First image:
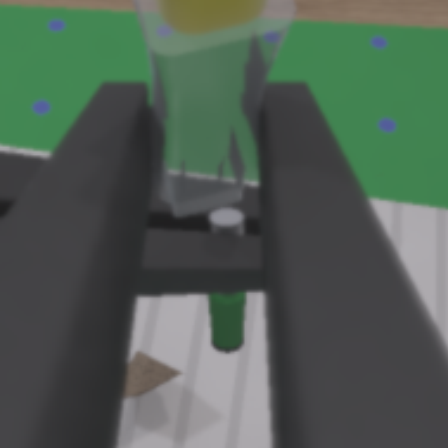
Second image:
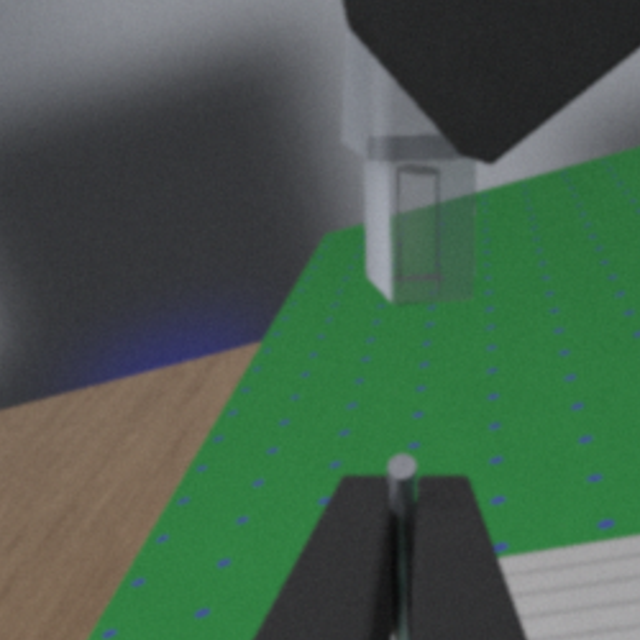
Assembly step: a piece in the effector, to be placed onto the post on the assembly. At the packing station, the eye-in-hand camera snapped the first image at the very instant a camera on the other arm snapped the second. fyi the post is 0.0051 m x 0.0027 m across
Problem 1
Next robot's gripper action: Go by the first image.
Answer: Tilt the piece's back end 2° left, pivoting on its leading end. Turn it 16° clockwise, as seen from its back end. Shift the piece 3.4 mm right and 1.6 mm away from the camera. Then guide it straight on.

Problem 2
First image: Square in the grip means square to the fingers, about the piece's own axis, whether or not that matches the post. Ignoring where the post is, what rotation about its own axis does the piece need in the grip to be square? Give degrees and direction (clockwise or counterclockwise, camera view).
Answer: 16° clockwise

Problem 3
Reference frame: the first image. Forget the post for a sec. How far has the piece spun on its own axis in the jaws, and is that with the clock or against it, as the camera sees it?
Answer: 16 degrees against the clock
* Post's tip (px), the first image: (226, 217)
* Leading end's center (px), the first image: (201, 186)
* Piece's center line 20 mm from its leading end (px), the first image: (204, 128)
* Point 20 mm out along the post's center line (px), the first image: (226, 170)
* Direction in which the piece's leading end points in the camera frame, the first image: [-0.02, 0.37, 0.93]
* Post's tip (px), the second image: (402, 466)
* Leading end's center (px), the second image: (418, 288)
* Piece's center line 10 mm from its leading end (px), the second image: (417, 163)
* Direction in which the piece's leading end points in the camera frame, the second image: [0.00, 0.87, 0.50]
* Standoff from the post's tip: 18.5 mm
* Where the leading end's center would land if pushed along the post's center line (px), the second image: (419, 482)
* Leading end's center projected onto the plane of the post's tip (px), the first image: (204, 227)

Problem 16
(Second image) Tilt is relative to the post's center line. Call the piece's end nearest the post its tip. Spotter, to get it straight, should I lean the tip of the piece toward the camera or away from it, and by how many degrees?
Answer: Away from the camera, 2°
